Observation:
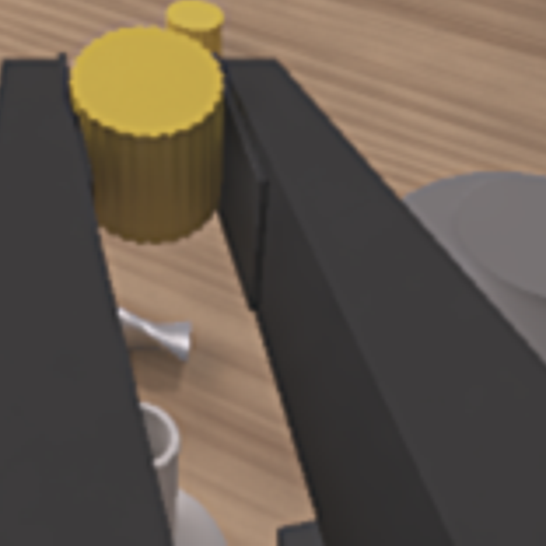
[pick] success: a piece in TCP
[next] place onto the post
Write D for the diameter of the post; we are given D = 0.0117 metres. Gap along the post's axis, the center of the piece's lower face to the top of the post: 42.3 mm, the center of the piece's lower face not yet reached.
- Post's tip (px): x=135, y=434
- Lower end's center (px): x=148, y=186
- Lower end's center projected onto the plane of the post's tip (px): x=141, y=452

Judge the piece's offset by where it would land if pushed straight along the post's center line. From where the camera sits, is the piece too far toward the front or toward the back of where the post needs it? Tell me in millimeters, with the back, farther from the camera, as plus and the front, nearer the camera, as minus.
-2.9 mm

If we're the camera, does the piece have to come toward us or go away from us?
away from us

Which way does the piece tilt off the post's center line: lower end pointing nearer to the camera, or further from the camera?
Further
